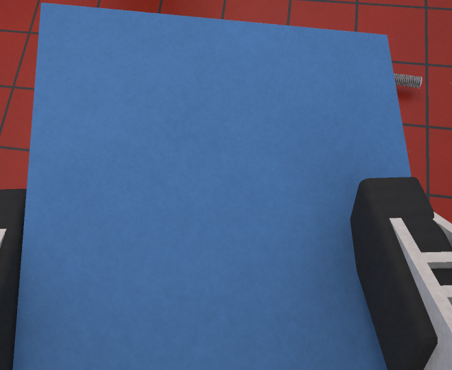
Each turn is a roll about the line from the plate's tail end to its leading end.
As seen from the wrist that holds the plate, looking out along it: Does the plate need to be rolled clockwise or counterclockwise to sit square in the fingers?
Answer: Counterclockwise
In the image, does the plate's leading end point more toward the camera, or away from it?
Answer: Away
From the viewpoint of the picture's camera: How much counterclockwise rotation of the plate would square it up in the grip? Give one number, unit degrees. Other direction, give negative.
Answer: 12.5
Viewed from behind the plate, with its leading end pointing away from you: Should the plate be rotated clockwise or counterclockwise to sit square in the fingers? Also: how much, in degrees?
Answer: 12.5° counterclockwise
